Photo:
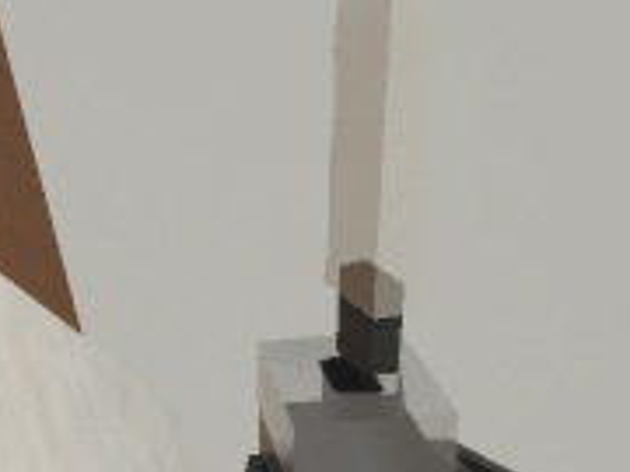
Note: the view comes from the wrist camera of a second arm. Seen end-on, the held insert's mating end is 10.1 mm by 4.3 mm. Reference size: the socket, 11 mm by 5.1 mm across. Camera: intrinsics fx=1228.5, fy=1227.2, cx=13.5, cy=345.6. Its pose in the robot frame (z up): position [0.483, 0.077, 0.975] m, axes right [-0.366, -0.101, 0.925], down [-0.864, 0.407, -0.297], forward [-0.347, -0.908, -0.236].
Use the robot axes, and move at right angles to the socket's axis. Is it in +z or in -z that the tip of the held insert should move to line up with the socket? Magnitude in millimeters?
2.1 mm -z
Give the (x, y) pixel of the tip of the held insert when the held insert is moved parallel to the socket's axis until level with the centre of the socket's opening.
[364, 366]
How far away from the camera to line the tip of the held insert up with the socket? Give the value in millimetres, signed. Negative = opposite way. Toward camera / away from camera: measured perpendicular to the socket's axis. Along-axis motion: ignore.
-2.4
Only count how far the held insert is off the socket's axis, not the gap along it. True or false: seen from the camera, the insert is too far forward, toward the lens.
False
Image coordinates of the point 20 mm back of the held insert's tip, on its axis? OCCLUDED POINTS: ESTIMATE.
[373, 209]
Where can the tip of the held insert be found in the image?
[364, 360]
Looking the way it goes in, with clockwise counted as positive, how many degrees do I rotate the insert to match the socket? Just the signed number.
+13
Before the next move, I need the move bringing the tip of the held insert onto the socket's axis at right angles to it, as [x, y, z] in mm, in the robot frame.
[0.6, 2.0, -2.1]
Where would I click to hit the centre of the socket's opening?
[349, 374]
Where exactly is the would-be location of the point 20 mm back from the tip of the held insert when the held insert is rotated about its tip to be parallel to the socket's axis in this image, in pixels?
[366, 210]
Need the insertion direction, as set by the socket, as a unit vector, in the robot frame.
[-0.96, 0.00, -0.27]
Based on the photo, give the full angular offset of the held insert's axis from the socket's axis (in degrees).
2
